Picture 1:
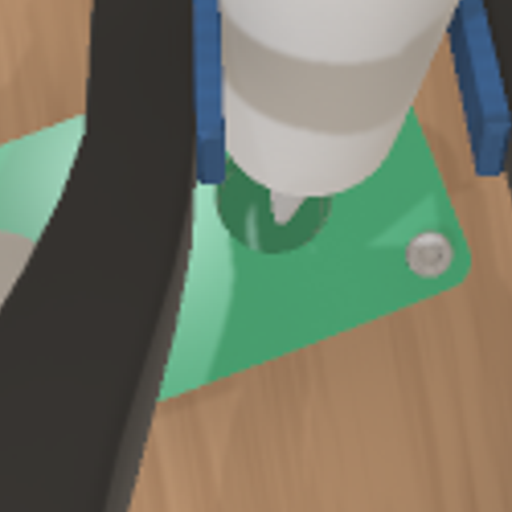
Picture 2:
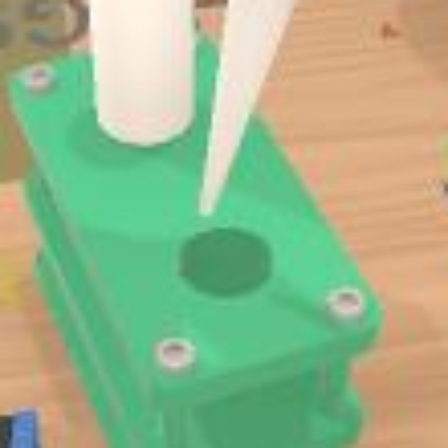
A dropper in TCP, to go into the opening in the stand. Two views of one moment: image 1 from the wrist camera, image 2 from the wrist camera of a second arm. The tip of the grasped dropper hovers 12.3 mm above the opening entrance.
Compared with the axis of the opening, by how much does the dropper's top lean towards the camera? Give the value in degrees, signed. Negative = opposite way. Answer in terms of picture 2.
2
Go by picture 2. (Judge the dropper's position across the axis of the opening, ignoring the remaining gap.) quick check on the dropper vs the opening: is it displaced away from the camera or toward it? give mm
toward the camera, 0.9 mm
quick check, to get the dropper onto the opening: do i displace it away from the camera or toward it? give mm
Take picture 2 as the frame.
away from the camera, 0.9 mm
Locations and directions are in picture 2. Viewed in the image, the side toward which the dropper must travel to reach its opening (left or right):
Right
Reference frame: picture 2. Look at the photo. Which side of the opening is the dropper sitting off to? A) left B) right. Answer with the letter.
A
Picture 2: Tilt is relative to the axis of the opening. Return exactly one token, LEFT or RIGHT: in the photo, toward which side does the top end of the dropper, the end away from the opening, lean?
RIGHT
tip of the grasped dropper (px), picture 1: (282, 216)
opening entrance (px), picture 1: (273, 194)
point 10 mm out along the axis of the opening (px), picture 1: (274, 190)
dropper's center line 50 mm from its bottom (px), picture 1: (308, 104)
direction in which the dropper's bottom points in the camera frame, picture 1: [0.00, 0.38, 0.93]
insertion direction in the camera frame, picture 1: [0.04, 0.21, 0.98]
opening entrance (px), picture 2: (226, 261)
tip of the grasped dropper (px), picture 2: (206, 211)
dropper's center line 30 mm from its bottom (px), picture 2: (244, 63)
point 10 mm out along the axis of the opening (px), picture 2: (227, 218)
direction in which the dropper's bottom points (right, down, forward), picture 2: [-0.15, 0.57, 0.81]
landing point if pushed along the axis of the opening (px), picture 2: (205, 265)
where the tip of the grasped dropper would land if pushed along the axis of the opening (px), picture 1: (280, 219)
